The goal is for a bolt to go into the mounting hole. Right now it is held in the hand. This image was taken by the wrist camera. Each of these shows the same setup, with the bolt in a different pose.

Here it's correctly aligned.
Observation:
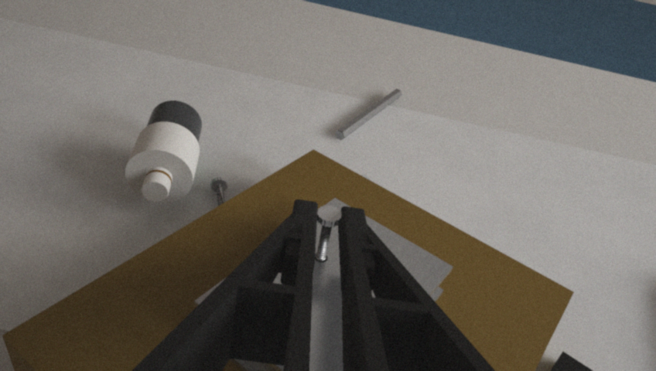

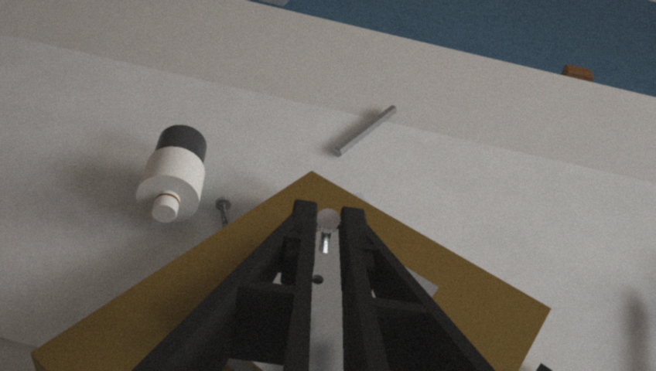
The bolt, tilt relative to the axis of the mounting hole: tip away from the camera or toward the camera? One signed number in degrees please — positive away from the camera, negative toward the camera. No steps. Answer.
16

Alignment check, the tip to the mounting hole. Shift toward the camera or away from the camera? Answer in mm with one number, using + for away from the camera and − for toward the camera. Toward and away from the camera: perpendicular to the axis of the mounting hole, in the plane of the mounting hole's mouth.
2.7
